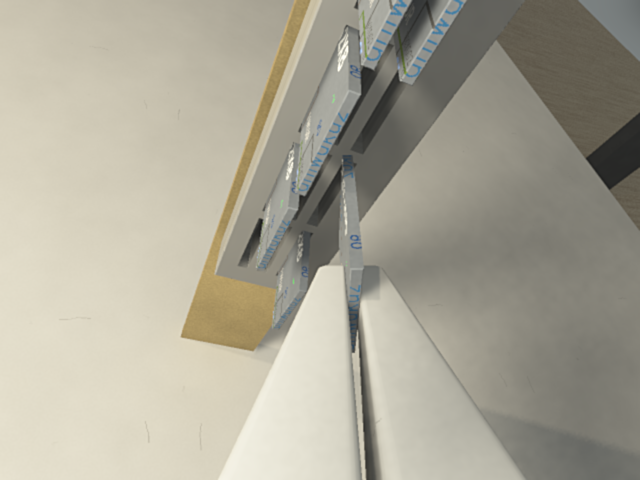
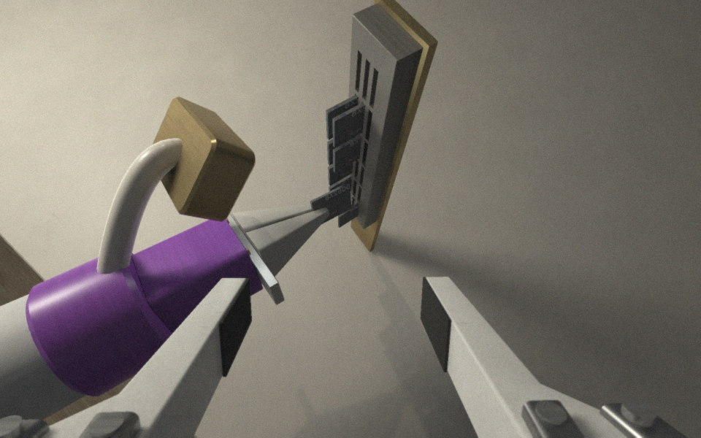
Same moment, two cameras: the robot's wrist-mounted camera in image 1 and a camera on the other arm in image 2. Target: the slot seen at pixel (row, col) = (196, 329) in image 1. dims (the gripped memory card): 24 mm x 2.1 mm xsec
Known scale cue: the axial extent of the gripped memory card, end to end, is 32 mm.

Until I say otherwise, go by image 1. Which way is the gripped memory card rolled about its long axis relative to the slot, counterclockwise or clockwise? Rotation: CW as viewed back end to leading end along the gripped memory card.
Counterclockwise
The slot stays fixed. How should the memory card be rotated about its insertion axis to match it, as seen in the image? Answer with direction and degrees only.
clockwise 22 degrees
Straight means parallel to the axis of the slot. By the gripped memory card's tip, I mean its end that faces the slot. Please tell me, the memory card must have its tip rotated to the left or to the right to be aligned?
To the right.
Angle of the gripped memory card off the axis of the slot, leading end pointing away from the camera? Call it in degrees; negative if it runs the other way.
+8
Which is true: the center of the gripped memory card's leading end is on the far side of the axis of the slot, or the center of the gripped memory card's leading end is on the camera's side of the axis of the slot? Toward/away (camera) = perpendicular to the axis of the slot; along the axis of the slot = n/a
Camera's side
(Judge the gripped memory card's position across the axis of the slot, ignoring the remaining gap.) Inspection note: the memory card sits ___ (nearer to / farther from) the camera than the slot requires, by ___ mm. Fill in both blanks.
Nearer to, 8.4 mm
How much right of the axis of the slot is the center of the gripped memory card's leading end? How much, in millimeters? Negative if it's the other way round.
+3.7
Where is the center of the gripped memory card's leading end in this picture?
(345, 200)
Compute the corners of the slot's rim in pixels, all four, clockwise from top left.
(344, 159), (357, 163), (317, 226), (306, 223)
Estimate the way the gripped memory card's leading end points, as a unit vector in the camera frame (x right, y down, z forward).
[0.00, -0.69, 0.72]
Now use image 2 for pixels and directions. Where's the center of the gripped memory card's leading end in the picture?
(349, 195)
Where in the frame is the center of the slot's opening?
(359, 194)
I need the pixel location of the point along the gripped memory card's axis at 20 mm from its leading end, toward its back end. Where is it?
(327, 207)
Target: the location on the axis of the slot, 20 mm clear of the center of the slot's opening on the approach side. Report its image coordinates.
(338, 208)
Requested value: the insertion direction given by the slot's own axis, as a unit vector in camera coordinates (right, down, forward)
[0.81, -0.52, 0.27]
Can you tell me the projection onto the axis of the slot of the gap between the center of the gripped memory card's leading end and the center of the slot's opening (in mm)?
9.4 mm
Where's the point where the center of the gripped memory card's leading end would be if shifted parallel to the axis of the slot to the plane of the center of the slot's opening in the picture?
(360, 189)
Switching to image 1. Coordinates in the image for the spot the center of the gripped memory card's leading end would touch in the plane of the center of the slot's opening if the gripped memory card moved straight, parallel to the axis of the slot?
(344, 171)
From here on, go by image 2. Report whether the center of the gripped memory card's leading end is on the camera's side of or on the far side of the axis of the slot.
Camera's side
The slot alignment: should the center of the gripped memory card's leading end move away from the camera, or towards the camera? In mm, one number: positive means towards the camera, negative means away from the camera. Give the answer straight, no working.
-8.6
